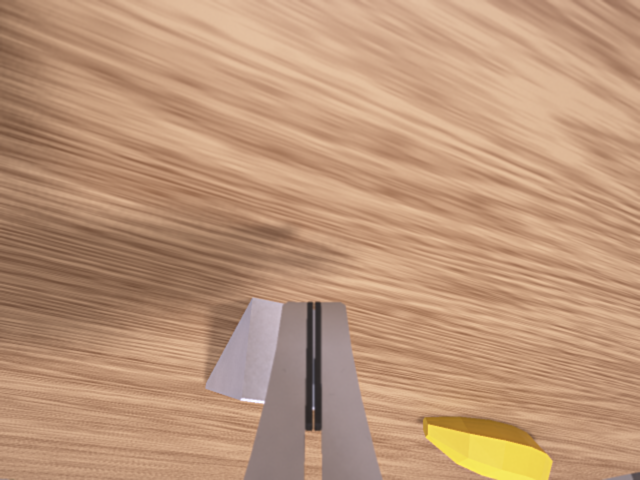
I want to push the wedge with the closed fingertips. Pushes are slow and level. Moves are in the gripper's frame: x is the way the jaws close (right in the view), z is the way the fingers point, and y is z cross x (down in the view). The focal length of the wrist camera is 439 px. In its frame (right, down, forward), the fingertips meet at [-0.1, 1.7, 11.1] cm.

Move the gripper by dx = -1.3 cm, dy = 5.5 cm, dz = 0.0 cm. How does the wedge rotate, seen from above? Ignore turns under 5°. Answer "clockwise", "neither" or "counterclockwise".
neither

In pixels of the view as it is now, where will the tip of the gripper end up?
[277, 385]

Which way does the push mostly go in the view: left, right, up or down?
down

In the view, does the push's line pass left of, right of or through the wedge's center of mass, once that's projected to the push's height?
Through it
